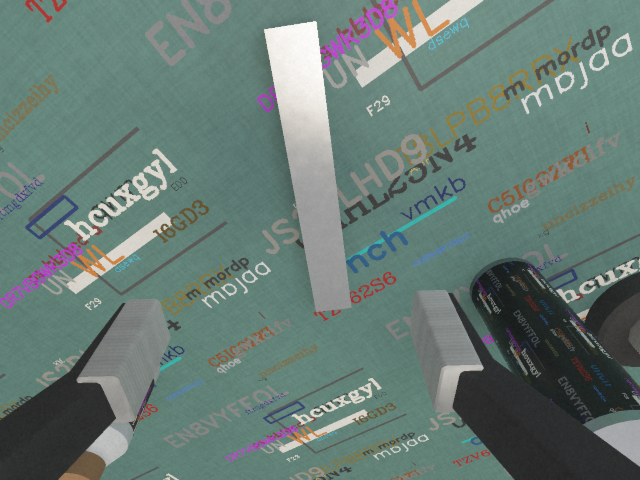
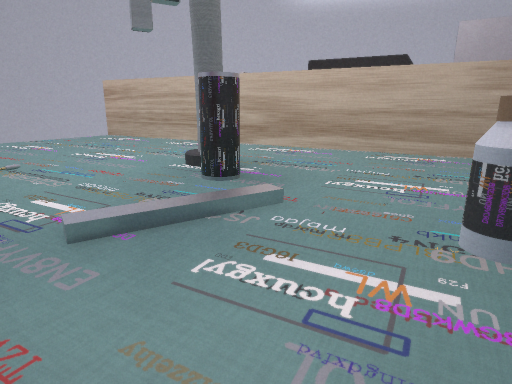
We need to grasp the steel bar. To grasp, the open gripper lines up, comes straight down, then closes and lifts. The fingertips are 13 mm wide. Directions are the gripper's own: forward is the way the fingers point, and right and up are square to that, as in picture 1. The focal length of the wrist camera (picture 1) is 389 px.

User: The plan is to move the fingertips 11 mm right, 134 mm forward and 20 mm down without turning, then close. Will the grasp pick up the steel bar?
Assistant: No.

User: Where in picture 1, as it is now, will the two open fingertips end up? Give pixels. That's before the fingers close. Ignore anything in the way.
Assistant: (262, 196) and (379, 192)

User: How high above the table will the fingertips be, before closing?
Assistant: 19 mm
